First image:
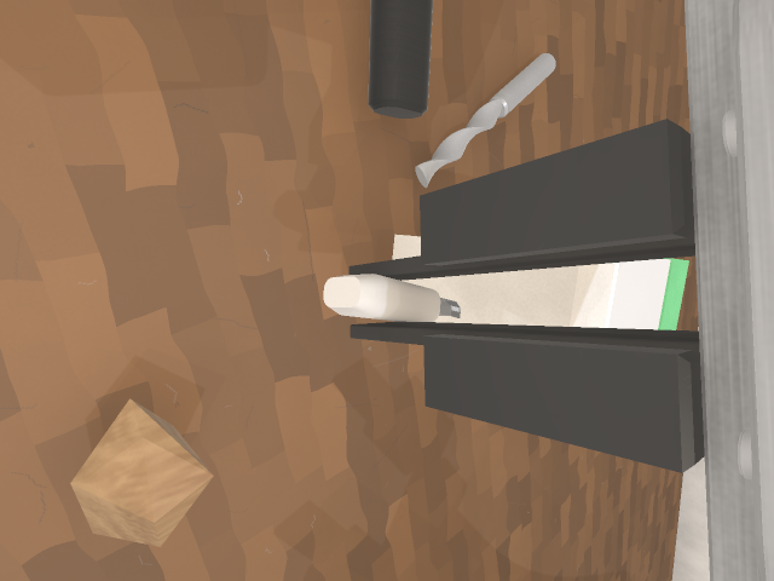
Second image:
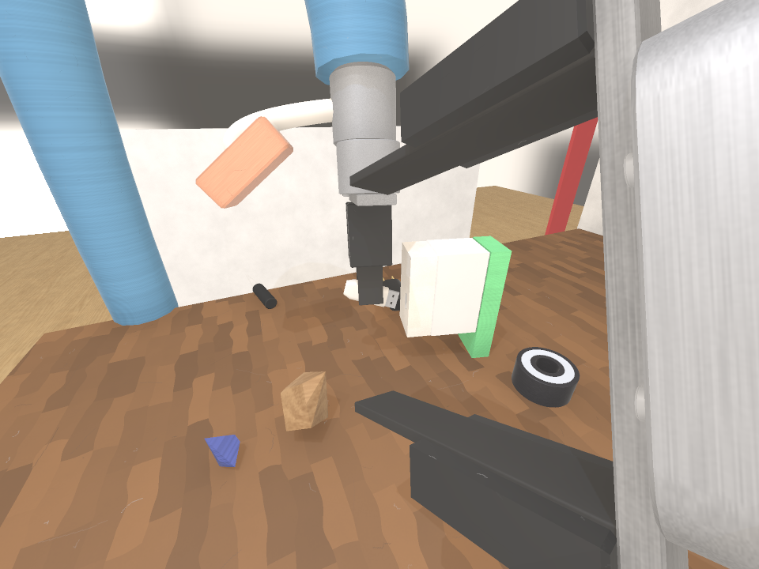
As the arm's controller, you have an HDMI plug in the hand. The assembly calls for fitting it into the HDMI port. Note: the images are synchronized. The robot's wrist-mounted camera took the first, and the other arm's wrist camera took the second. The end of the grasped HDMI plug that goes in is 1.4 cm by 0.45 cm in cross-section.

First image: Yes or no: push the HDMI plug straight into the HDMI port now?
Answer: No. Tilt the HDMI plug's back end 6 deg toward the bottom of the picture and 17 deg away from the viewer, pivoting on its tip. Turn it 11 deg clockwise, as seen from its back end. Shift the HDMI plug 0.5 mm toward the top of the picture and 1.7 mm away from the viewer. Then guide it straight in.
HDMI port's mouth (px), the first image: [444, 306]
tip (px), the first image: [431, 308]
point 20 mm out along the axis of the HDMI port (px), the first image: [398, 308]
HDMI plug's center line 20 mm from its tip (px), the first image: [397, 302]
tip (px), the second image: [397, 299]
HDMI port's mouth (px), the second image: [405, 301]
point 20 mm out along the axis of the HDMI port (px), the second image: [381, 302]
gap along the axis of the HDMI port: 7.4 mm
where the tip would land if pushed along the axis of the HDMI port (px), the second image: [406, 299]
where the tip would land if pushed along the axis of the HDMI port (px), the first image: [448, 307]

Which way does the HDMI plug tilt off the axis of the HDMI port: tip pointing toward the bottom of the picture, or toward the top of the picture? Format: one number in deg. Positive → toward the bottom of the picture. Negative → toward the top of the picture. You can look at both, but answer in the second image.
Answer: 18
